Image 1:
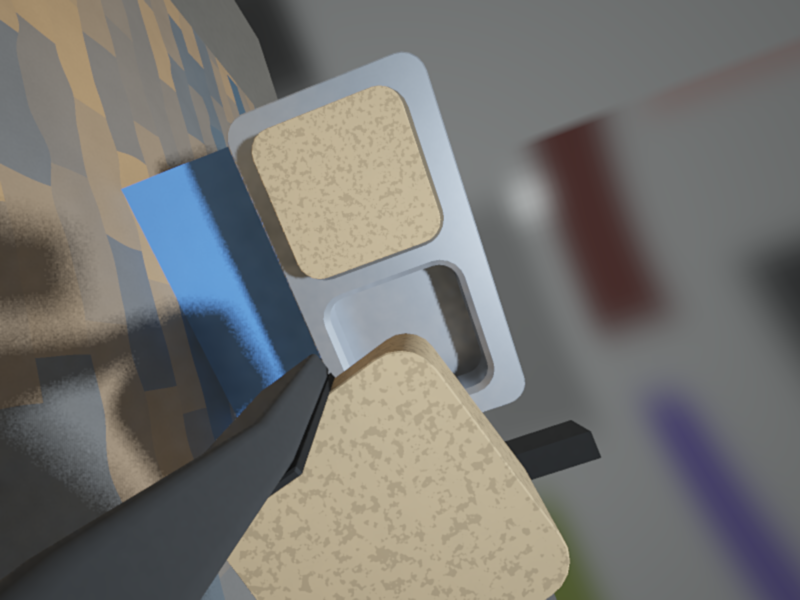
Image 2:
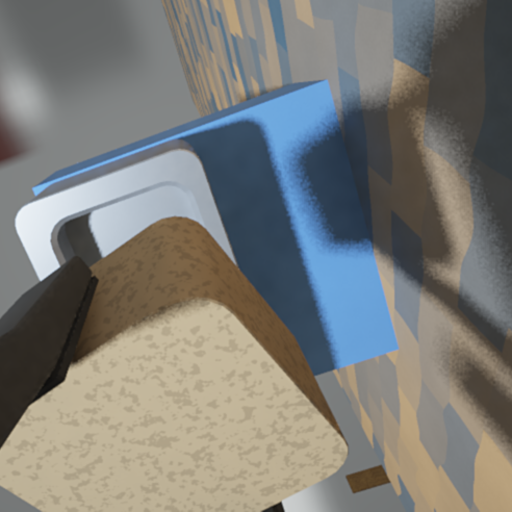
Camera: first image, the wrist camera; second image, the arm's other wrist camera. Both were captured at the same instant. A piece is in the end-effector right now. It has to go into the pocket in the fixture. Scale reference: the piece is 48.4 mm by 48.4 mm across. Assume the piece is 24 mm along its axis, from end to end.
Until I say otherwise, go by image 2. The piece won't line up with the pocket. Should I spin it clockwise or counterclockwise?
Spin it 17° clockwise.
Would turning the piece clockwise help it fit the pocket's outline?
Yes.
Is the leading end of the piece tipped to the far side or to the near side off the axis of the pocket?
near side
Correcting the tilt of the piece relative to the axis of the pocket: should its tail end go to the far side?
no
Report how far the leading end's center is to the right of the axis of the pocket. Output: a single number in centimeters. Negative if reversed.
+0.6
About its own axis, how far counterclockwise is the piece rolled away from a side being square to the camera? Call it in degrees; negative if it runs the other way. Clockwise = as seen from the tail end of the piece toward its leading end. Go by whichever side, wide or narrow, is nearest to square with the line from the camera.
+34
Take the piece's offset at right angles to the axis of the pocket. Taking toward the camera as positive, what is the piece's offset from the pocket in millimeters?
8 mm
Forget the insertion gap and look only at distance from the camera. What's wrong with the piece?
Too close to the camera.
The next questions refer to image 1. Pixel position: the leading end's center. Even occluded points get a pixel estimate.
(391, 470)
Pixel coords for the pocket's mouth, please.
(410, 345)
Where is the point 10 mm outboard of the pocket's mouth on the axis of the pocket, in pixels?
(411, 354)
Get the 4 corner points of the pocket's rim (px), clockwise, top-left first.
(322, 306), (453, 259), (494, 381), (372, 422)
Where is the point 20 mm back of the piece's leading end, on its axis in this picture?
(382, 521)
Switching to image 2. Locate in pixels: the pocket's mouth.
(140, 267)
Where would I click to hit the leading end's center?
(157, 346)
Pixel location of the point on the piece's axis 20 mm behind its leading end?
(164, 432)
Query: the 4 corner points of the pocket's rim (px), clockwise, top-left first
(48, 228), (182, 180), (227, 304), (102, 346)
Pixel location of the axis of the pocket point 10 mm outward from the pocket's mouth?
(138, 279)
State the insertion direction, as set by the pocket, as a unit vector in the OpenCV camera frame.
[-0.01, -0.23, 0.97]
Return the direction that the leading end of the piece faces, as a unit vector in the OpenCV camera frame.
[-0.08, -0.42, 0.91]
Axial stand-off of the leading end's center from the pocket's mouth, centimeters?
6.2 cm
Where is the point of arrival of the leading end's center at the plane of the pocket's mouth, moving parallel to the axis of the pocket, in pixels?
(158, 247)
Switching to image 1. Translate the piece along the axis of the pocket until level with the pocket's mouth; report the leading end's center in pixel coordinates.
(392, 364)
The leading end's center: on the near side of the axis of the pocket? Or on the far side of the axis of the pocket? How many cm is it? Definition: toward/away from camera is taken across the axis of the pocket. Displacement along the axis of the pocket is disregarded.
far side, 0.7 cm
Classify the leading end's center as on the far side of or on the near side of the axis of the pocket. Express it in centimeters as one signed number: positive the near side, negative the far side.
-0.7
